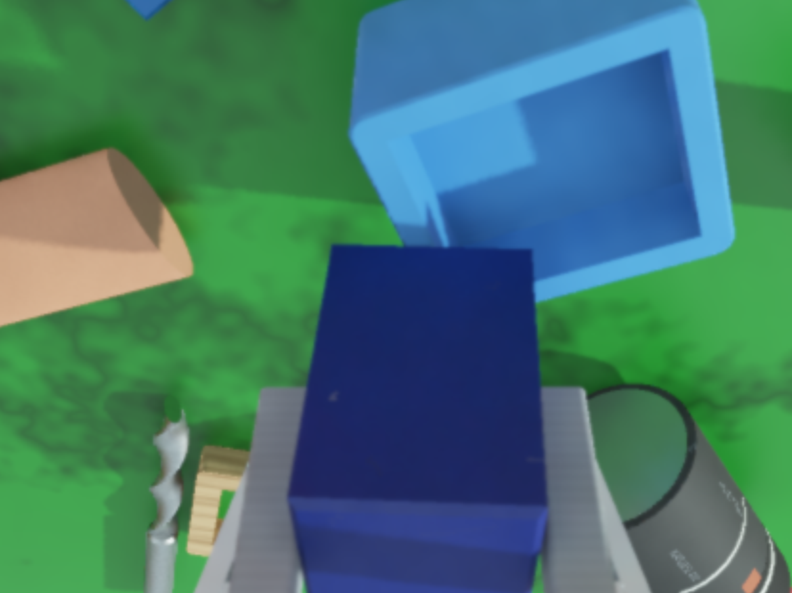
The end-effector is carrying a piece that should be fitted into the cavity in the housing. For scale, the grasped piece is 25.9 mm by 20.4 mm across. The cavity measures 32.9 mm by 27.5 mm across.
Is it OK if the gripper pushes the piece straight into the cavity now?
No. Tilt the piece's tail end 2° right, pivoting on its leading end. Roll it 21° counterclockwise, as seen from its tail end. Move the piece 16.7 mm right and 15.7 mm closer to the camera. Then guide it straight in.
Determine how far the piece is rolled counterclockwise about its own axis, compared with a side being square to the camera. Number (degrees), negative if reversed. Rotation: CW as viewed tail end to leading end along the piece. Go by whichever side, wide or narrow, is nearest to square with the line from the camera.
2
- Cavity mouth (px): (552, 191)
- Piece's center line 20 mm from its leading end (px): (425, 410)
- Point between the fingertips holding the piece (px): (422, 404)
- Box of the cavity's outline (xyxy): [386, 48, 702, 302]
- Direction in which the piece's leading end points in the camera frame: [0.04, -0.75, 0.66]
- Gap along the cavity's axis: 0.8 mm
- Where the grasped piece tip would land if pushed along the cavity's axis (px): (431, 296)
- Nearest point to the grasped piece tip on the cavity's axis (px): (552, 195)
